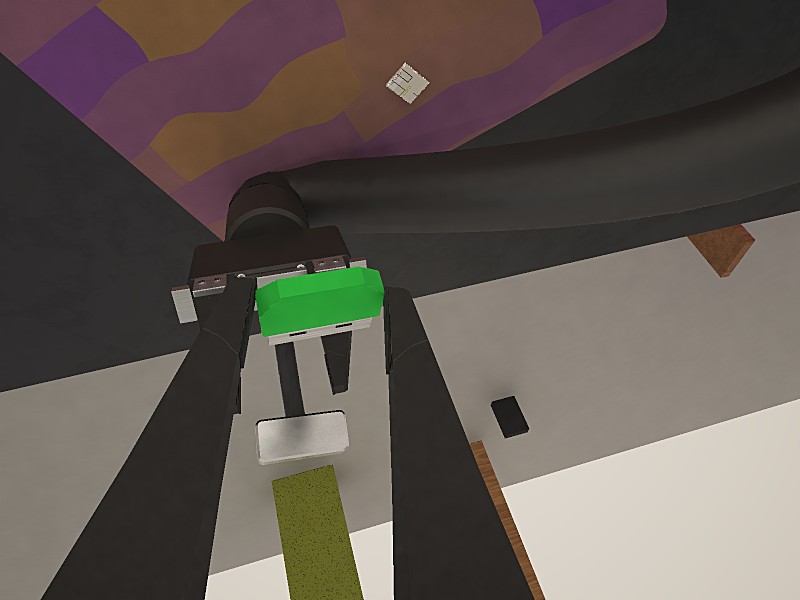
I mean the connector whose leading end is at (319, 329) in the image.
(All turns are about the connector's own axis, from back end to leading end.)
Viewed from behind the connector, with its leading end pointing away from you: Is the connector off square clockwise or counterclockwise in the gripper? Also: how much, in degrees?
14.7° counterclockwise
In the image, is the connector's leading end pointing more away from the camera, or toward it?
Away
